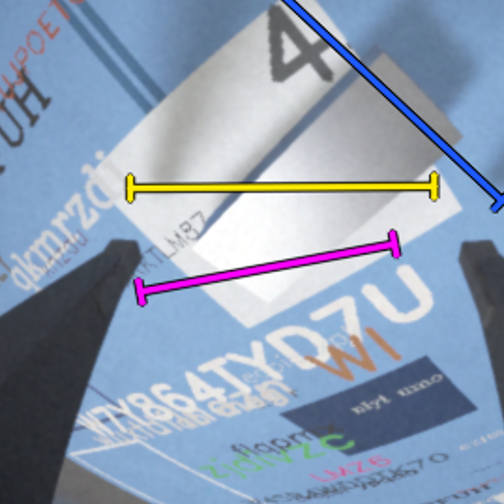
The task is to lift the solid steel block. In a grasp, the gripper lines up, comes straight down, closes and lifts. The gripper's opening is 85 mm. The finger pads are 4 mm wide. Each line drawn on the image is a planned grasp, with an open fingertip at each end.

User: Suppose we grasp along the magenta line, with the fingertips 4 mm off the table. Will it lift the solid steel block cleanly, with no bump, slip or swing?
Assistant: No
